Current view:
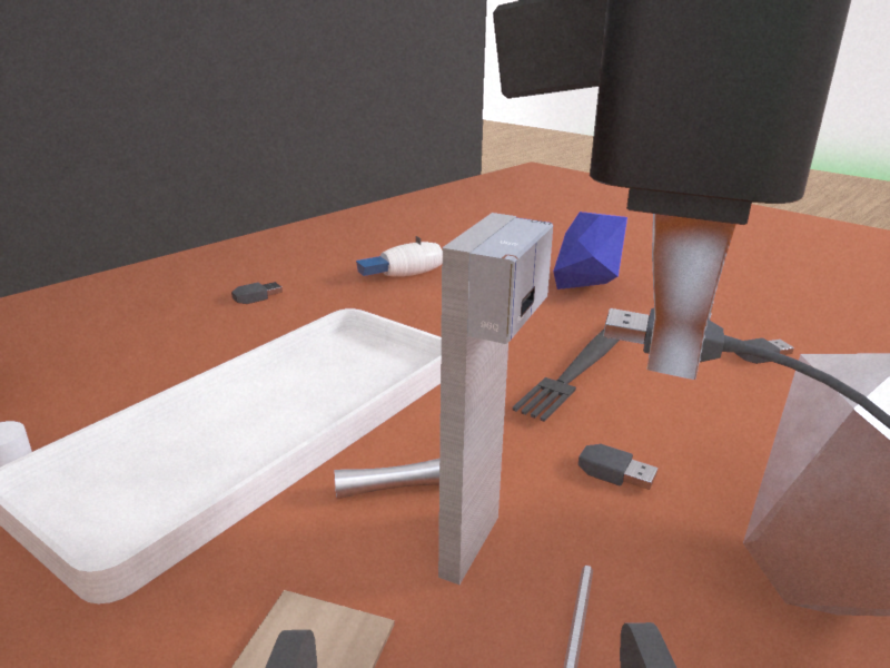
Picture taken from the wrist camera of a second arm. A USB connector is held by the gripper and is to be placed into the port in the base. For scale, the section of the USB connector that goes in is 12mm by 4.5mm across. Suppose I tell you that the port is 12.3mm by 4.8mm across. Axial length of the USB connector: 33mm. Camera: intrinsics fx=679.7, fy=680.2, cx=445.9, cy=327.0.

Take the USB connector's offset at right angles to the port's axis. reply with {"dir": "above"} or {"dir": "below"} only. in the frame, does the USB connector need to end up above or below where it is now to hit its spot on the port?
{"dir": "above"}

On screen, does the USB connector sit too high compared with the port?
No

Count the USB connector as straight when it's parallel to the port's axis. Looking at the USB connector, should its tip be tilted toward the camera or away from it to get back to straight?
away

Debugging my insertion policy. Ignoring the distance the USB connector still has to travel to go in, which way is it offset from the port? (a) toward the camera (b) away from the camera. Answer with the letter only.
b
